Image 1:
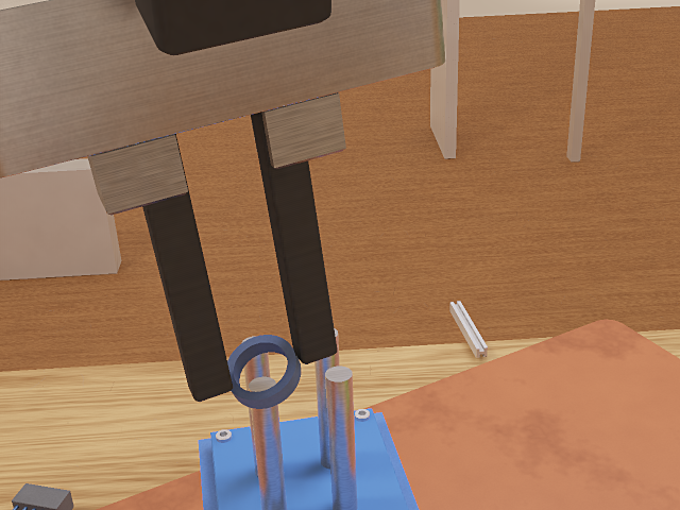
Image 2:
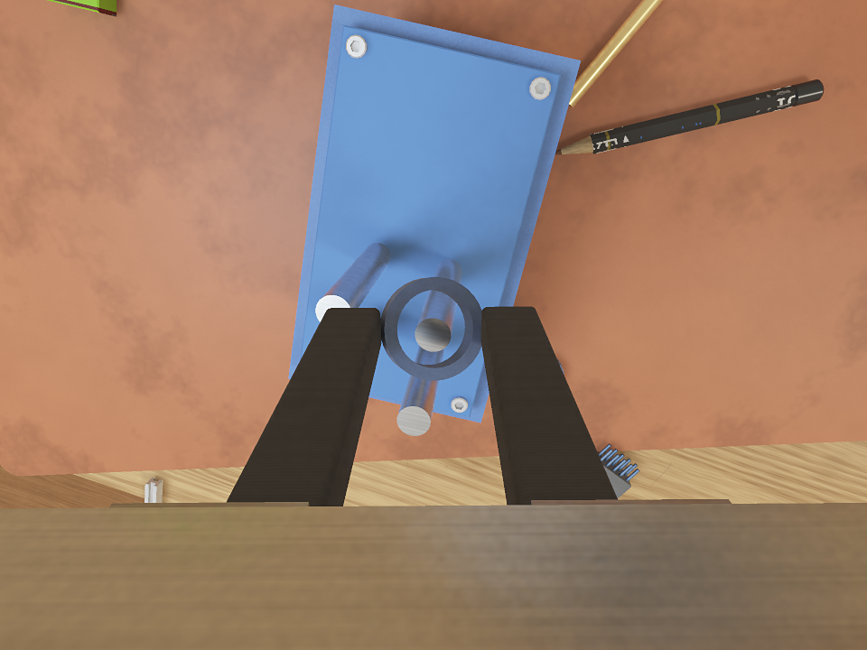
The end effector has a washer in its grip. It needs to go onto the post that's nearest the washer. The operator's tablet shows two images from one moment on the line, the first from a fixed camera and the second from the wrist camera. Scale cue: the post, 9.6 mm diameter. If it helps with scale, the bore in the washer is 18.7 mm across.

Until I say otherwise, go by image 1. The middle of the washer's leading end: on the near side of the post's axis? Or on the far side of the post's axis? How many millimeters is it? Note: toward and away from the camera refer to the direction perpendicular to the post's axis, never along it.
Near side, 4.4 mm
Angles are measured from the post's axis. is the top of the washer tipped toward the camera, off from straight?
yes
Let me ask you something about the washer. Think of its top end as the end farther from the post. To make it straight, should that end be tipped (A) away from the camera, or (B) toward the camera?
A
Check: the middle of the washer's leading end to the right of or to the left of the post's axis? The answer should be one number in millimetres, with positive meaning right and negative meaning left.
1.5
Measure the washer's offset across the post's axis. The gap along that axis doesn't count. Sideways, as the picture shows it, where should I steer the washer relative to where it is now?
Further left
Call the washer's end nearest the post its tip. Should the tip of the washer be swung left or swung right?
It should be swung left.
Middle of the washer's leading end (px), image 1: [266, 376]
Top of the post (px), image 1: [262, 384]
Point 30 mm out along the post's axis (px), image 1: [255, 310]
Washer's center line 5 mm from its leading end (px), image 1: [261, 368]
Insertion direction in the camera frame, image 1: [0.04, 0.89, 0.46]
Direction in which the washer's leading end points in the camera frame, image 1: [0.23, 0.60, 0.77]
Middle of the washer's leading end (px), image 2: [429, 327]
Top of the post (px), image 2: [432, 335]
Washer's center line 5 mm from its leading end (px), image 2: [434, 328]
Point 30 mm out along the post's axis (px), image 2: [419, 387]
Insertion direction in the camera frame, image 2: [0.08, -0.36, 0.93]
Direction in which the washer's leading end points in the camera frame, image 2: [-0.27, -0.05, 0.96]
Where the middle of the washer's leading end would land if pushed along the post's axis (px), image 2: [431, 318]
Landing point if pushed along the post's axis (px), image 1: [267, 392]
